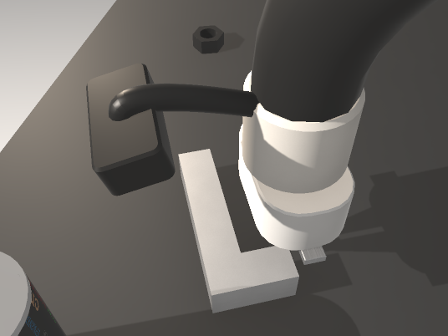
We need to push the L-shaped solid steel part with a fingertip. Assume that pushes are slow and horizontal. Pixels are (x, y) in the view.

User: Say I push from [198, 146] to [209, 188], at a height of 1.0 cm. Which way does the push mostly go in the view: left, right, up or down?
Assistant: down

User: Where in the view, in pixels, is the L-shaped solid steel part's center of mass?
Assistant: [222, 233]

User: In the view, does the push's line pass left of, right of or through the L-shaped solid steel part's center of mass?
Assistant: Through it

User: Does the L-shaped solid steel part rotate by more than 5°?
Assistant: No
